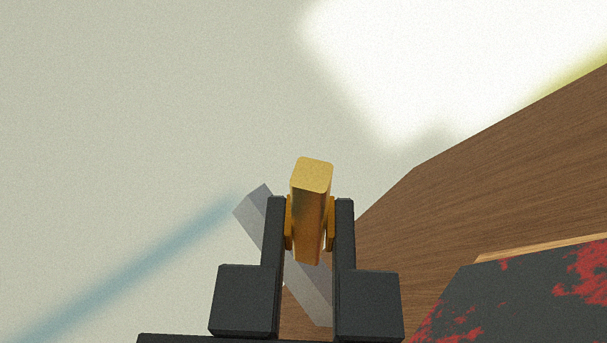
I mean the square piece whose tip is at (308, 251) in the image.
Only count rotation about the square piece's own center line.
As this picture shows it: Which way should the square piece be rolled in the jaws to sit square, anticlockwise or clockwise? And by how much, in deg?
anticlockwise, 14°
